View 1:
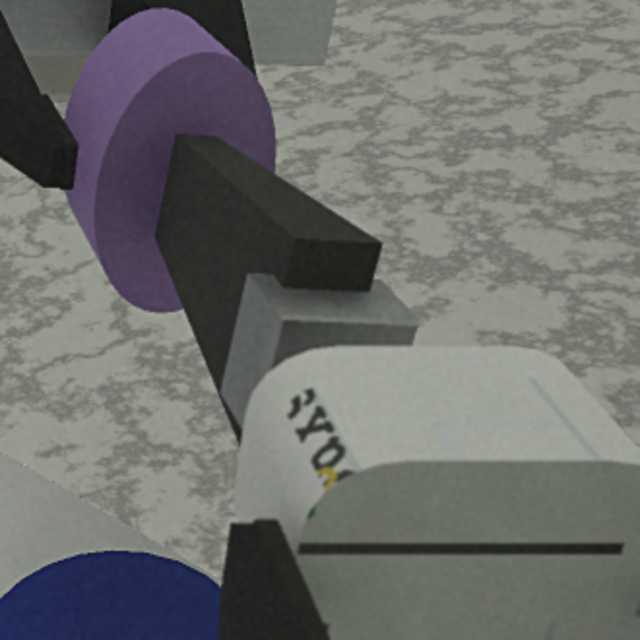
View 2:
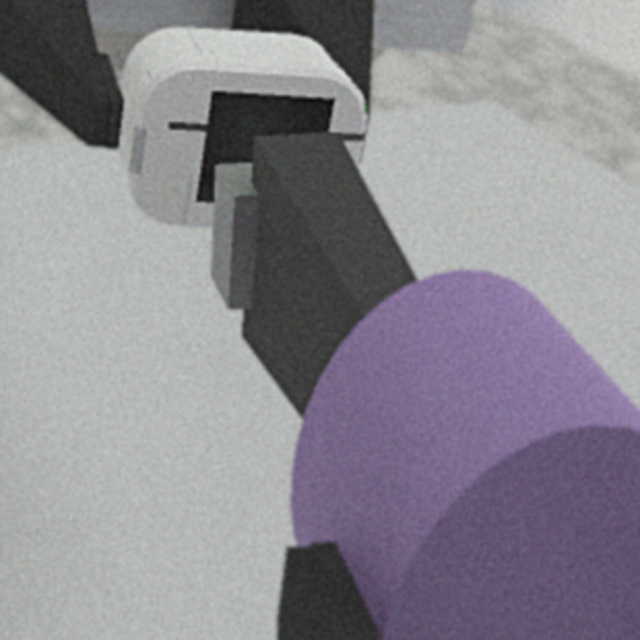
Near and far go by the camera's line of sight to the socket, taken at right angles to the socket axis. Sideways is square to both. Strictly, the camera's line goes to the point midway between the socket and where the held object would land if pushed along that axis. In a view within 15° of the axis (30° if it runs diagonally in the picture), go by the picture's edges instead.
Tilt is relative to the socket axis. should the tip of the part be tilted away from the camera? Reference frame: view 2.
yes
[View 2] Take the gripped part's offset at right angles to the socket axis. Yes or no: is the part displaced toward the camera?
No
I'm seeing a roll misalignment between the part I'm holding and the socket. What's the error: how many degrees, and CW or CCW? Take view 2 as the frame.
5.8° CCW
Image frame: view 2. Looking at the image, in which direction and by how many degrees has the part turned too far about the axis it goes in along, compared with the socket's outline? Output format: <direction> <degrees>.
counterclockwise 5.8
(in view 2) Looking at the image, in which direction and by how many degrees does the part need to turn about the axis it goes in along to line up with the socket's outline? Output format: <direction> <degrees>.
clockwise 5.8
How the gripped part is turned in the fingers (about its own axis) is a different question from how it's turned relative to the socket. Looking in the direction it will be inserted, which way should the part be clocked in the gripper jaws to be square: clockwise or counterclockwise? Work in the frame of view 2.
Clockwise
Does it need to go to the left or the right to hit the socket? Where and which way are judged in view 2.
right
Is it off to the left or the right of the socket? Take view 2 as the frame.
left
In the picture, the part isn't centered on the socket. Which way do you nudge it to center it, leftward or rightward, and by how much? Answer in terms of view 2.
Rightward, 2.9 mm
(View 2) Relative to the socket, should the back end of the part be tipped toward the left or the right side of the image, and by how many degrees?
Toward the left side, 2.5 degrees
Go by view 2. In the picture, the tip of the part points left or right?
left
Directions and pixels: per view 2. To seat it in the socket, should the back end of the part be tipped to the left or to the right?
left
